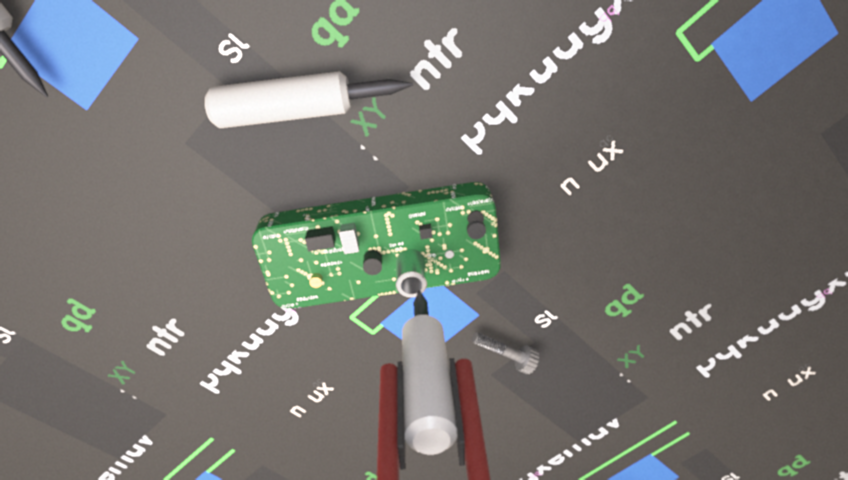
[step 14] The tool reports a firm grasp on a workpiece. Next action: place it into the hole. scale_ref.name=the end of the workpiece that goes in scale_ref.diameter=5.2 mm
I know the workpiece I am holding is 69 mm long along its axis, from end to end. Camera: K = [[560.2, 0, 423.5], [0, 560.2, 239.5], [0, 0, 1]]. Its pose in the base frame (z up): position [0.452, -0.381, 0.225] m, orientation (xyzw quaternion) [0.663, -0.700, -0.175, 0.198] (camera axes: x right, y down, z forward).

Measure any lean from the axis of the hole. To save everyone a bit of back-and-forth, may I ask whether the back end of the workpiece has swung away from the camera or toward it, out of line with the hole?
Toward
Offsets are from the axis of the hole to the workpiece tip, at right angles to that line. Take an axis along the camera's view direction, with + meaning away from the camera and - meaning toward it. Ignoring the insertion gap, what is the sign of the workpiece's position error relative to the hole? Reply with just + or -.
+
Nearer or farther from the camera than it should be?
farther
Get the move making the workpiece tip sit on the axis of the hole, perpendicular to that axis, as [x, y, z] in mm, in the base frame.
[2.4, 2.8, 0.0]
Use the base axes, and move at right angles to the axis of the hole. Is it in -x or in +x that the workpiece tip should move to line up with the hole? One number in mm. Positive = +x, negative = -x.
2.4
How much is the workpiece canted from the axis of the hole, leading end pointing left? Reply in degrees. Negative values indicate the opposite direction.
0.4
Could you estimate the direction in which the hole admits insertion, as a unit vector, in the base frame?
[0.00, 0.00, -1.00]
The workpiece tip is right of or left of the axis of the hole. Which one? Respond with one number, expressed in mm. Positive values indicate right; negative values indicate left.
2.8
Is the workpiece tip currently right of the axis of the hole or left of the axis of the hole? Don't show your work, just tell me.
right
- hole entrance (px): [411, 285]
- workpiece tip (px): [419, 290]
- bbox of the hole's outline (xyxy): [400, 276, 422, 294]
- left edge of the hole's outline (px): [400, 286]
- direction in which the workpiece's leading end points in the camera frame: [-0.05, -0.48, 0.87]
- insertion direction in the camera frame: [-0.05, -0.51, 0.86]
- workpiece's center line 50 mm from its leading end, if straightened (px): [426, 392]
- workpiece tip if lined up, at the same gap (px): [411, 285]
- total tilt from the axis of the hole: 1.7 degrees
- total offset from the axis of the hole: 3.6 mm
